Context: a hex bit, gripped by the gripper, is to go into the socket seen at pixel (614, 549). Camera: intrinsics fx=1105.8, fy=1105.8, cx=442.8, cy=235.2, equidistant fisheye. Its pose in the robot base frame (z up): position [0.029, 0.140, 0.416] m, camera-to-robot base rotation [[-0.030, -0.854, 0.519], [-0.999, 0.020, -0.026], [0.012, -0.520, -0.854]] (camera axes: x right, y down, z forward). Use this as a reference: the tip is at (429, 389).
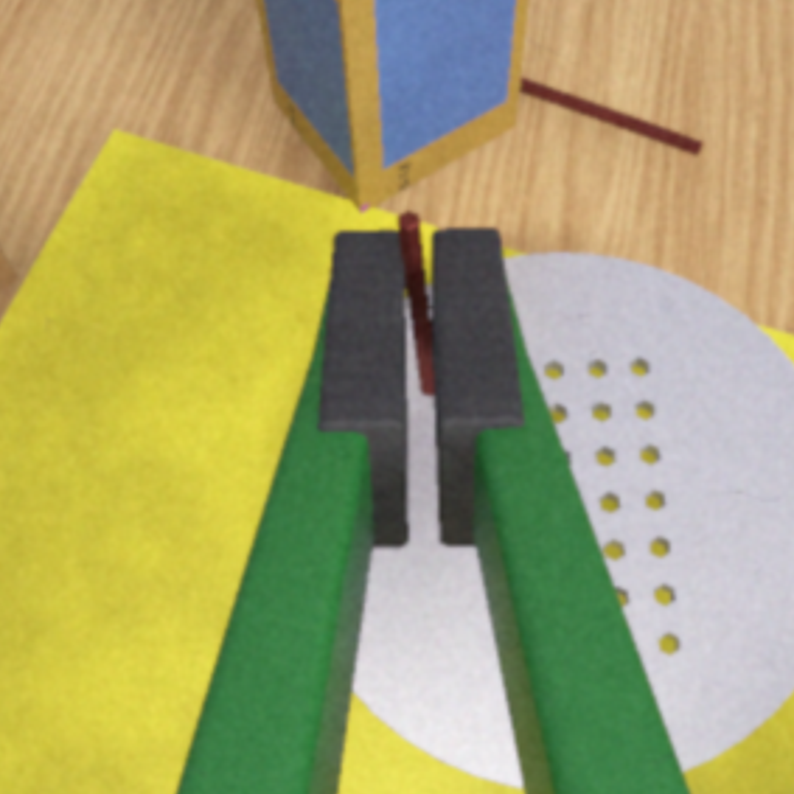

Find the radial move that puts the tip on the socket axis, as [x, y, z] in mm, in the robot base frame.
[-23.5, -25.9, 0.0]

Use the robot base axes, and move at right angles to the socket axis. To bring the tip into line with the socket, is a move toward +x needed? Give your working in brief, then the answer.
Move to the right ≈ 31.3 mm, along [-0.27, -0.96, 0.00]
Move away from the viewer ≈ -15.6 mm, along [0.96, -0.27, 0.00]
x: 31.3 × -0.27 + -15.6 × 0.96 = -23.4 mm
So: No

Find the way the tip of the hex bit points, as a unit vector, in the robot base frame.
[-0.17, -0.07, -0.98]

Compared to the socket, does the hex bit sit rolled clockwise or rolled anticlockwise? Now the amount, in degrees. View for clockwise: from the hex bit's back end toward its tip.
Can't tell exactly from this view: somewhere between 24° clockwise and 9° anticlockwise. A closer look or another angle would help.

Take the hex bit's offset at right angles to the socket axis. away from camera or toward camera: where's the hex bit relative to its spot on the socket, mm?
away from camera, 15.6 mm

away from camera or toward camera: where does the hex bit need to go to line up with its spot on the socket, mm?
toward camera, 15.6 mm

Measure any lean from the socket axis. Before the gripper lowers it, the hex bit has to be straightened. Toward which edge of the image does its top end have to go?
Right

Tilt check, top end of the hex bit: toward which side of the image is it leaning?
Left

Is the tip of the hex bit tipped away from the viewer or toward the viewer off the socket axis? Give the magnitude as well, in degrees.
Toward, 8°

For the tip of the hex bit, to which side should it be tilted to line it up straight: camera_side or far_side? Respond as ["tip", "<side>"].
["tip", "far_side"]

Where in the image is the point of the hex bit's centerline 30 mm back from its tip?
(413, 256)

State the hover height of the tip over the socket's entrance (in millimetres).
6.4 mm

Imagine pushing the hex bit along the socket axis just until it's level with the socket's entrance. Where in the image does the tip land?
(429, 405)

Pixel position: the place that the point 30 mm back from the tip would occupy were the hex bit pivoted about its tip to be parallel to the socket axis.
(430, 290)
